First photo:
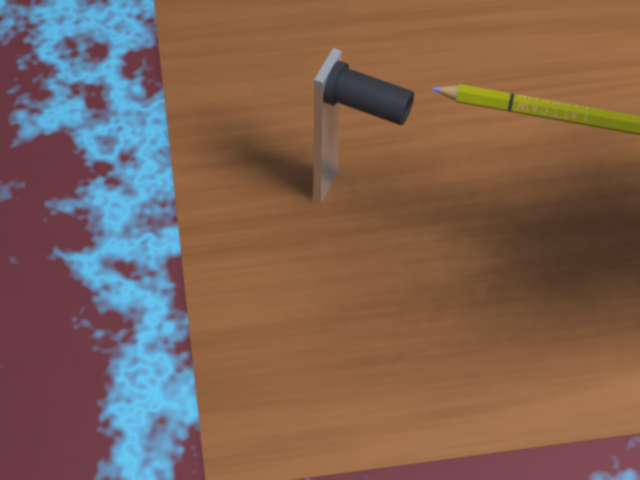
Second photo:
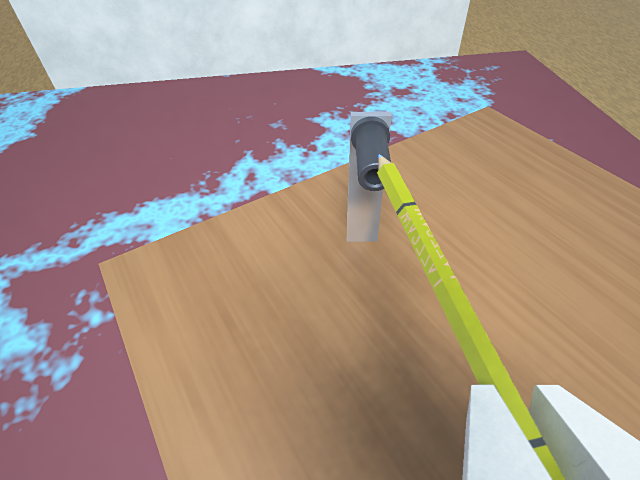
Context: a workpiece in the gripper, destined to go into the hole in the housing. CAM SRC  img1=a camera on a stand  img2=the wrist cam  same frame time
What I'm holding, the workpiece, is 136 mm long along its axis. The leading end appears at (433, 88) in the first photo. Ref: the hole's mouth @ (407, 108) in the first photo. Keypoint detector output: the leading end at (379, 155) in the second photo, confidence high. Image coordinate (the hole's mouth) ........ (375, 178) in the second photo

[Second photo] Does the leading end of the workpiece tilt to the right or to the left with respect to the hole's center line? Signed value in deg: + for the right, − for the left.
-12

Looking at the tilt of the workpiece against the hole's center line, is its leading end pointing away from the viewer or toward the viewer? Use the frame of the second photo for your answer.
Toward

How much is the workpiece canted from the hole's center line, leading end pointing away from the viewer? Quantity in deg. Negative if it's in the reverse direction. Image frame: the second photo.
-3

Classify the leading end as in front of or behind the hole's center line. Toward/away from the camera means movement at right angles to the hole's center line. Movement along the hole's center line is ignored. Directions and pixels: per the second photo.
In front

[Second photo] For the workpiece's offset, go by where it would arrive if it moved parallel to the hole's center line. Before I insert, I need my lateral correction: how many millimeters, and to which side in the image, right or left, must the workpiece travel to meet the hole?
2.9 mm, left

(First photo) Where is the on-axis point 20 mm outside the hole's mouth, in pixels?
(448, 123)

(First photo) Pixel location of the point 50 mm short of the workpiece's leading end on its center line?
(545, 108)

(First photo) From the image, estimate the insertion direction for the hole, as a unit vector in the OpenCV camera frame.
[-0.91, -0.35, 0.22]

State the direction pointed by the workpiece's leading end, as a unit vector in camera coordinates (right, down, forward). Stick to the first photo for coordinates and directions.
[-0.98, -0.19, 0.10]

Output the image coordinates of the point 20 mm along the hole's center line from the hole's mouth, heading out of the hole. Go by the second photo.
(379, 207)

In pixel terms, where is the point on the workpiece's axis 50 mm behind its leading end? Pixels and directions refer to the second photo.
(424, 243)

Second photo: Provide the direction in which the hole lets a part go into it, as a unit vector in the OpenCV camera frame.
[0.00, -0.72, 0.69]

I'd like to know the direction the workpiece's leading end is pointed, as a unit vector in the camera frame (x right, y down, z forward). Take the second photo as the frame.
[-0.21, -0.71, 0.67]

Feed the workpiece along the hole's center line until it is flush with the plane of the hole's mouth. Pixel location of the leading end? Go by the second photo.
(377, 140)

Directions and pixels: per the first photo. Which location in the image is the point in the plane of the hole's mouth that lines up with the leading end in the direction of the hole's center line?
(409, 80)

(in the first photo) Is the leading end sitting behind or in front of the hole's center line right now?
In front

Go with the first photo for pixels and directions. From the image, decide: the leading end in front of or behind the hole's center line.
In front
